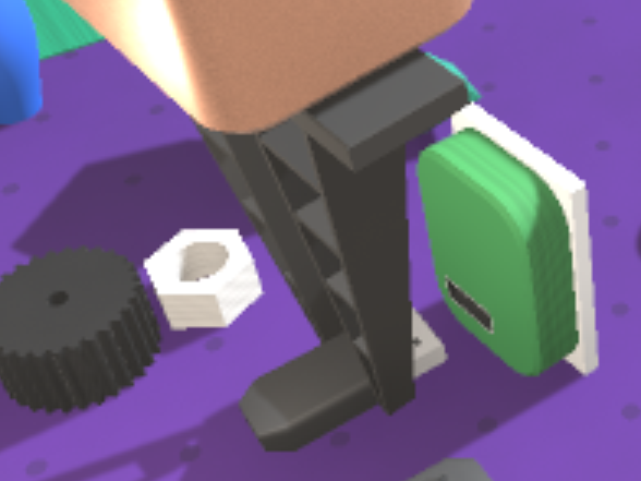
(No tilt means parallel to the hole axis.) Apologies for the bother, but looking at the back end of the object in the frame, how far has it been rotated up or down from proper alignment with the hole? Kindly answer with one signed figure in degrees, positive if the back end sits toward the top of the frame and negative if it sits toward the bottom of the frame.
+3°
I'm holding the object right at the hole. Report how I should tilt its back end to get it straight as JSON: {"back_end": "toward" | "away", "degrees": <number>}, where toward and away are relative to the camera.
{"back_end": "toward", "degrees": 7}
